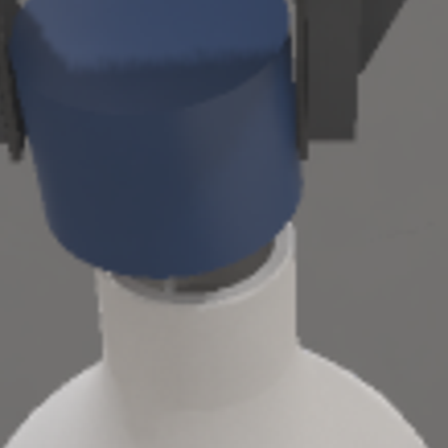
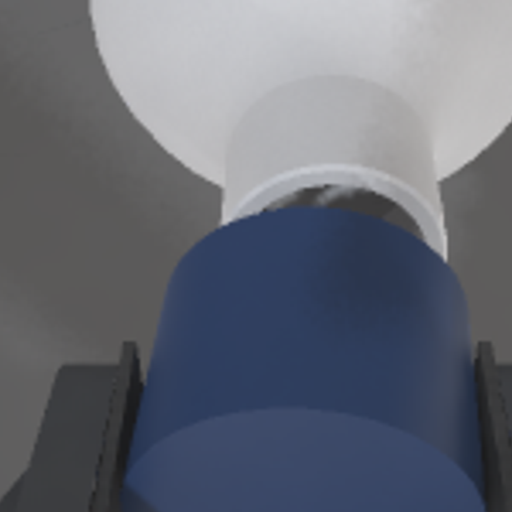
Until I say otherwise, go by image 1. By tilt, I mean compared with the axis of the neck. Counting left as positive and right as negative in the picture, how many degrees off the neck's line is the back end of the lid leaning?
3°
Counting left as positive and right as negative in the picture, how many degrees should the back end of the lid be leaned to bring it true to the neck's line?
-3°
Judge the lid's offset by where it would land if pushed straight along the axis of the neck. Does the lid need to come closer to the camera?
No.
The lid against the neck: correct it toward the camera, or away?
away
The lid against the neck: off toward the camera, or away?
toward the camera
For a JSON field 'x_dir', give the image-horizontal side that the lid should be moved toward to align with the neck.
right
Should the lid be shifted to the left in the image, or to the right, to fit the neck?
It should be shifted to the right.
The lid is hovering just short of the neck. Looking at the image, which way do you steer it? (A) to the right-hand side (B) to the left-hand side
A
